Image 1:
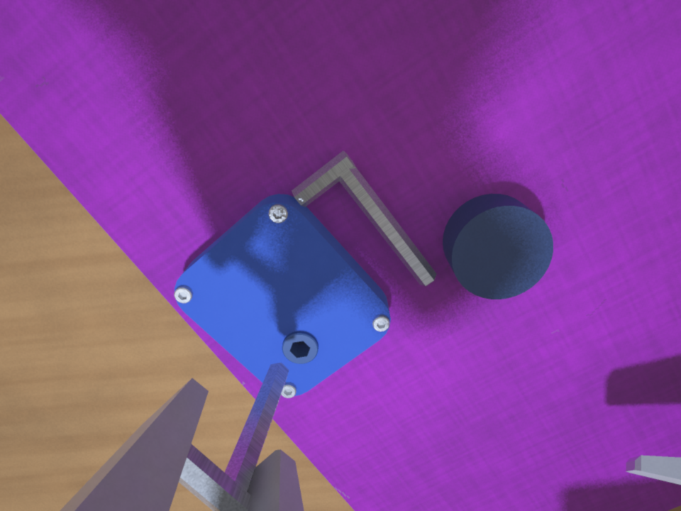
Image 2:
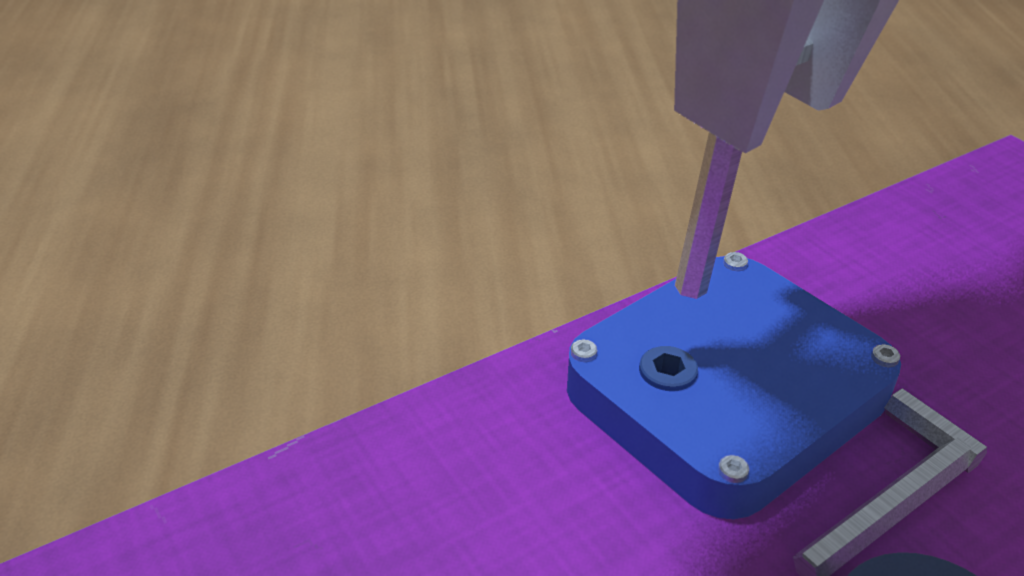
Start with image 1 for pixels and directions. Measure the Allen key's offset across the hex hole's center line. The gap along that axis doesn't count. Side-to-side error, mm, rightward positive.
-5.7 mm
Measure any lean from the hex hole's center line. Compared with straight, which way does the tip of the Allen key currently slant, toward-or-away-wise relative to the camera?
Away from the camera
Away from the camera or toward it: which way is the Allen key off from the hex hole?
toward
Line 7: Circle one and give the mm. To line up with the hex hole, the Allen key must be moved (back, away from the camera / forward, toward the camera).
Back, away from the camera, 2.2 mm
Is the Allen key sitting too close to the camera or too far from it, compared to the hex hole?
Too close
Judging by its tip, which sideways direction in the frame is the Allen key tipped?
Right
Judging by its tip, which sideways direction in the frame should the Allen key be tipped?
Left
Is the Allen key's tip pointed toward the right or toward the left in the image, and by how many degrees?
Toward the right, 5.1°
